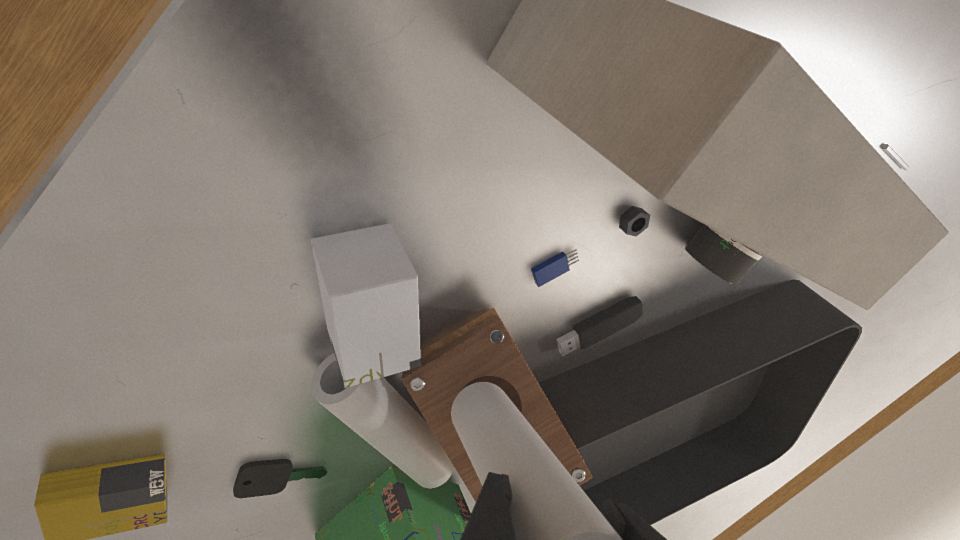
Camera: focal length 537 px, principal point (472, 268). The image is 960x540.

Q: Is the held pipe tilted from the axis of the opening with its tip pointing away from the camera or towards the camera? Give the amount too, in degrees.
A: towards, 8.7 degrees

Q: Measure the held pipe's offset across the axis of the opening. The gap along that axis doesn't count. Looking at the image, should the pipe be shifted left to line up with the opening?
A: No

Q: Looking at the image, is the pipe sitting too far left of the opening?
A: Yes

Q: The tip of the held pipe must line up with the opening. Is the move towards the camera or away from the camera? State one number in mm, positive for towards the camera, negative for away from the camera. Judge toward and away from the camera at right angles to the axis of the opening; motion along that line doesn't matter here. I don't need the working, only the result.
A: -3.4

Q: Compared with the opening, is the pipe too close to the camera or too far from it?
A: Too close

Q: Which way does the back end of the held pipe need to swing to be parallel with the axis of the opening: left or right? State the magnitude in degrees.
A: left, 6.8 degrees

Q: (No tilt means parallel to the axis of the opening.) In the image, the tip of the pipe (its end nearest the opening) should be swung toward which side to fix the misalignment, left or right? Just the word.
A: right
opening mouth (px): (488, 409)
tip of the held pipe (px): (480, 410)
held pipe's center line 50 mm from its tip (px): (515, 466)
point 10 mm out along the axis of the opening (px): (490, 415)
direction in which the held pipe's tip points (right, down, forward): [-0.23, -0.14, 0.96]
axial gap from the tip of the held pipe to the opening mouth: 9.2 mm
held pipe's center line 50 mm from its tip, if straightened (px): (493, 453)
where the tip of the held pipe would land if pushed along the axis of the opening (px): (478, 404)
